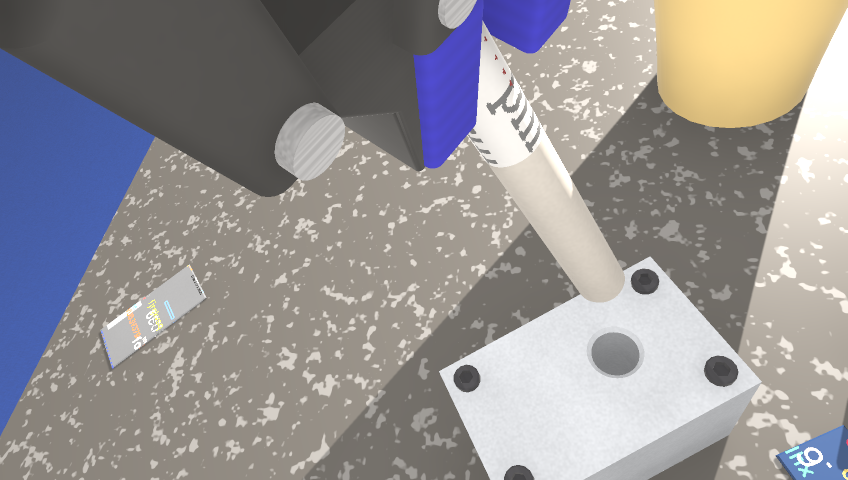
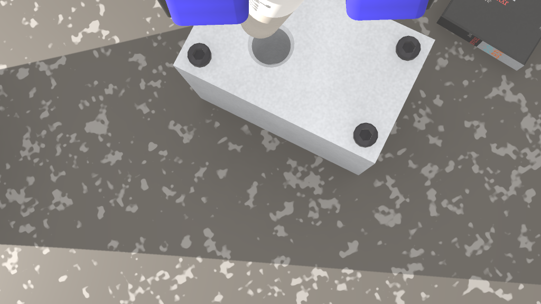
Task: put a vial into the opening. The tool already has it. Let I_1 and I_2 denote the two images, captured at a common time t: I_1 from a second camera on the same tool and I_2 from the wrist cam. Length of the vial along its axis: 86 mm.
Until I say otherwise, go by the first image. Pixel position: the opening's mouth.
(615, 351)
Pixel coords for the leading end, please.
(602, 283)
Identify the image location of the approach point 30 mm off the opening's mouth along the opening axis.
(614, 291)
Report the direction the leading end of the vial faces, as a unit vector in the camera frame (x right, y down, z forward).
[0.52, 0.53, 0.67]
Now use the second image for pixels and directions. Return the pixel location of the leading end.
(260, 17)
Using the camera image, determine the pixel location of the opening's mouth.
(271, 44)
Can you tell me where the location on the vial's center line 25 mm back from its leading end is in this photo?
(267, 2)
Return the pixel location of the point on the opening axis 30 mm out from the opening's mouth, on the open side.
(263, 3)
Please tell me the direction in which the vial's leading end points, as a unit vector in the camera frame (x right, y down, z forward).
[-0.07, -0.13, 0.99]
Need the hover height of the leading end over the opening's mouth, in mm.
29.1 mm
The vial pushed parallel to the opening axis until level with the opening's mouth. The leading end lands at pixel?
(267, 55)
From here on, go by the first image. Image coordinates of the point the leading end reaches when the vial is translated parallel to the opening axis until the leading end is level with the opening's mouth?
(605, 342)
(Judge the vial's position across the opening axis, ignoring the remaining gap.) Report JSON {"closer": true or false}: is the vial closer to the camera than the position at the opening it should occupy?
{"closer": false}
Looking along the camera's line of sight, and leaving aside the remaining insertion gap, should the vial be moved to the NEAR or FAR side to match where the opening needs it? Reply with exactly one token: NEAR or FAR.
NEAR
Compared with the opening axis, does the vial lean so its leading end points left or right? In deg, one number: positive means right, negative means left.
+15
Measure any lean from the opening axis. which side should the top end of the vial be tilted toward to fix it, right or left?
right
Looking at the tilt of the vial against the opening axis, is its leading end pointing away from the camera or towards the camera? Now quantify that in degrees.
Towards, 1°
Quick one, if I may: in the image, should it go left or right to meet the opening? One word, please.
right
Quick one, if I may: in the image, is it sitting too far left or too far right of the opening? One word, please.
left
